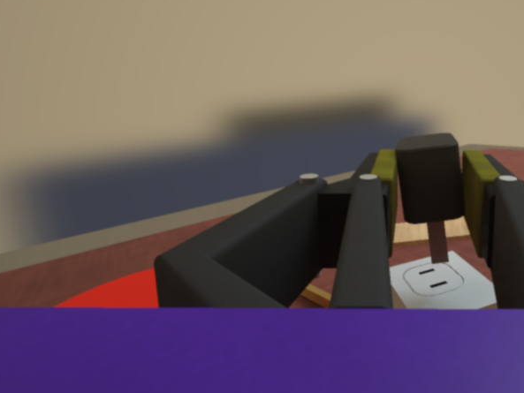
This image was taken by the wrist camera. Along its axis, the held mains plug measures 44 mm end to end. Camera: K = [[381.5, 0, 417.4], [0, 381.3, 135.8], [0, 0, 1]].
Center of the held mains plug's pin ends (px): (439, 254)
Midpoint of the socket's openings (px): (432, 277)
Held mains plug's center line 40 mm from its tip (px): (426, 152)
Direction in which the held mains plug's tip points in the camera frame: [0.12, 0.98, 0.15]
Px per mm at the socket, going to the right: 2.4
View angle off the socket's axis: 63 deg
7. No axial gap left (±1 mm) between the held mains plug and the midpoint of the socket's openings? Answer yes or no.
No
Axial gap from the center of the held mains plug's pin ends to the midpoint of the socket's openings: 1.5 cm
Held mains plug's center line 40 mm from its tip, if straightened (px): (428, 151)
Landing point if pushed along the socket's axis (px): (442, 291)
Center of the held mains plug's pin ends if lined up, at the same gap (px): (428, 243)
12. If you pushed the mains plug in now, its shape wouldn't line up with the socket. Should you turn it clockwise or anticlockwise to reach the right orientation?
Turn it anticlockwise.
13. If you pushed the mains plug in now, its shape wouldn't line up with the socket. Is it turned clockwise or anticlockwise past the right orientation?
It's turned clockwise past it.
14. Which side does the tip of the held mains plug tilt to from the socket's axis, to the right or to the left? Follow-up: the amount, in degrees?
Right, 1 deg
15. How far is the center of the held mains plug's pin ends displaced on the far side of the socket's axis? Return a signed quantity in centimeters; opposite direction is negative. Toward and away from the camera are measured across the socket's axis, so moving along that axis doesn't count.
-1.2
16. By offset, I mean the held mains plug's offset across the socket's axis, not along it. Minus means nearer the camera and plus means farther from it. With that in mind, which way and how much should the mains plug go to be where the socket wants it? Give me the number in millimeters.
+12 mm
